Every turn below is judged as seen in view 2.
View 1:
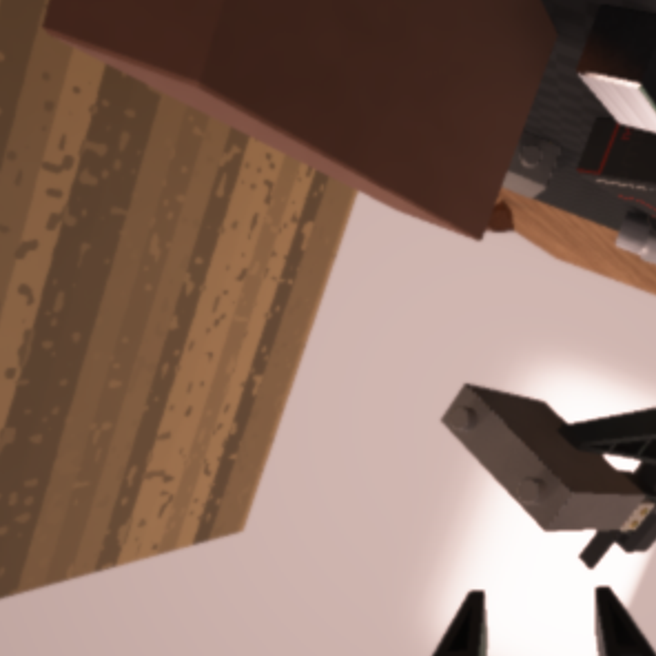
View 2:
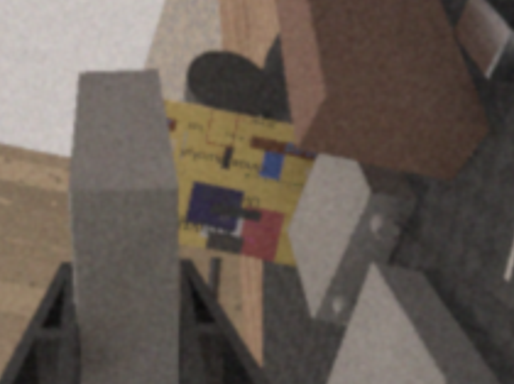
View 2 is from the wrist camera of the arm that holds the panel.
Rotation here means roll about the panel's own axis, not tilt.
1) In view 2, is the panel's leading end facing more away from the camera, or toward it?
away
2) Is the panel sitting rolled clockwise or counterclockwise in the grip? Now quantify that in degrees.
0.0°
